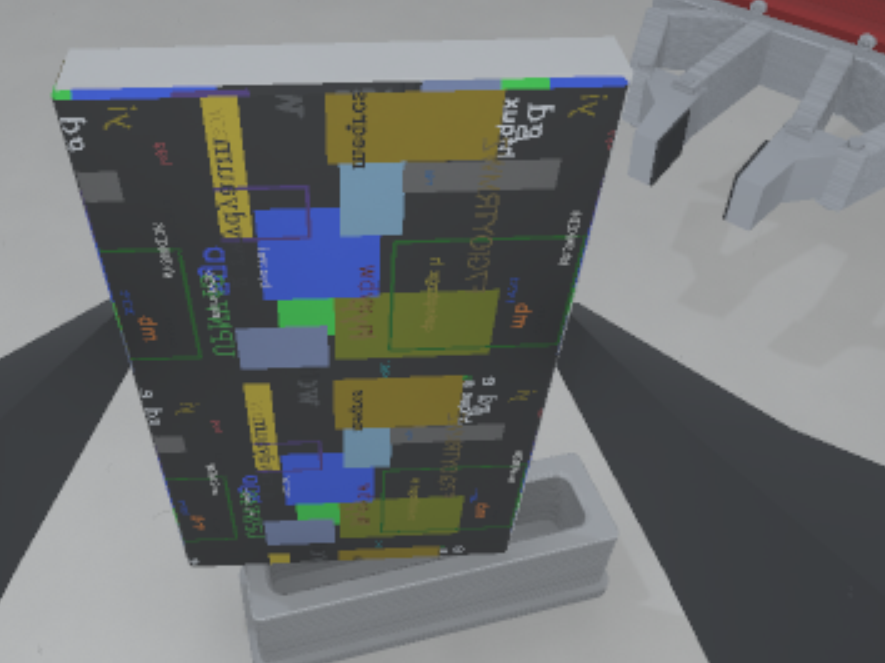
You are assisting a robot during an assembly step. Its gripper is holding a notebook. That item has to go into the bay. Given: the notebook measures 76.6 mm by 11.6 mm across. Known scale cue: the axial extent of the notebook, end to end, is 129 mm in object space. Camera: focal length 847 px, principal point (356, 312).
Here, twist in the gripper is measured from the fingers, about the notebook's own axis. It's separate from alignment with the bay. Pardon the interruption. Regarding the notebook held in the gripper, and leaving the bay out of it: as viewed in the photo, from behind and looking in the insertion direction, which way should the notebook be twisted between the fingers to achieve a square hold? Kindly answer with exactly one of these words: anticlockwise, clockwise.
clockwise

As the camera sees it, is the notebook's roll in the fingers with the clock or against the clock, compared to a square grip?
against the clock

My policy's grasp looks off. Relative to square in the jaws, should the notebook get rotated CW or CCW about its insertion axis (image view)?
CW

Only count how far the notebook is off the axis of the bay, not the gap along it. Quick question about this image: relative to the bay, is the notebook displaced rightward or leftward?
It's displaced leftward.

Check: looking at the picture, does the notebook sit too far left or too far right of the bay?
Too far left

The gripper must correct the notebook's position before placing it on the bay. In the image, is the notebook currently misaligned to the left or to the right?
To the left

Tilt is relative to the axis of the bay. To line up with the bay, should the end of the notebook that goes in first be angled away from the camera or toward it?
toward

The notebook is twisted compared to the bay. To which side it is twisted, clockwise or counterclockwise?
Clockwise

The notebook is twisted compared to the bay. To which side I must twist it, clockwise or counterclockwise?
Counterclockwise

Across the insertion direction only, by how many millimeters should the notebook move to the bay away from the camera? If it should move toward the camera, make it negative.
+4.7 mm
